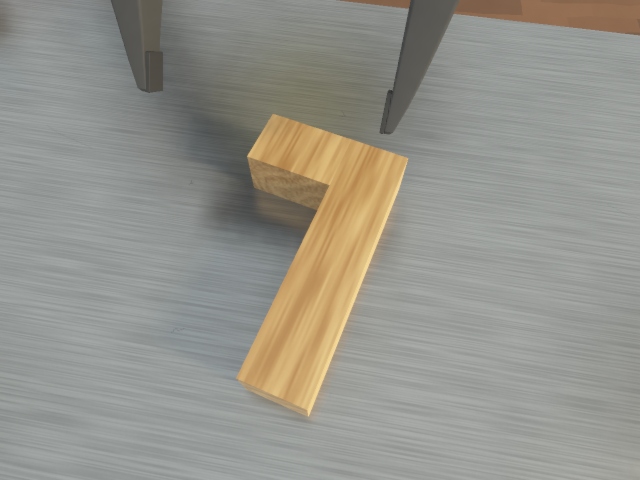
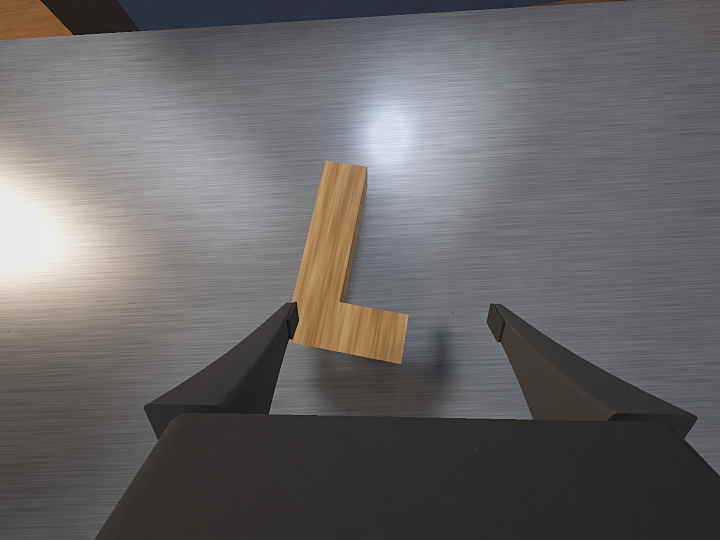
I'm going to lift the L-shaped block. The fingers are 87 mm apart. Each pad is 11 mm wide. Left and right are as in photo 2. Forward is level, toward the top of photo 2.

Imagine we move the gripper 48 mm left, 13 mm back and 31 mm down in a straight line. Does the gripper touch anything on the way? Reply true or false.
true
